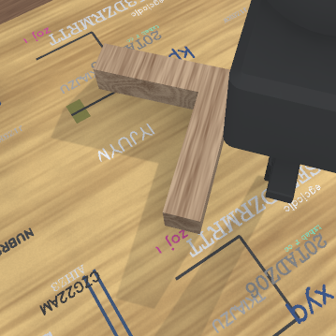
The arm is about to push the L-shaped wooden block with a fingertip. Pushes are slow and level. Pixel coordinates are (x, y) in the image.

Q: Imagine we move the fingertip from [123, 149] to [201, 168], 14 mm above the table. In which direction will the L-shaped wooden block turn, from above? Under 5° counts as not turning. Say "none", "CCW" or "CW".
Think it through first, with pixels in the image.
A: In the image, it goes mostly right.
The center of mass is at [181, 116].
The push's line passes below the center of mass.
Pushing right, below the center of mass, turns it counterclockwise.
Answer: CCW
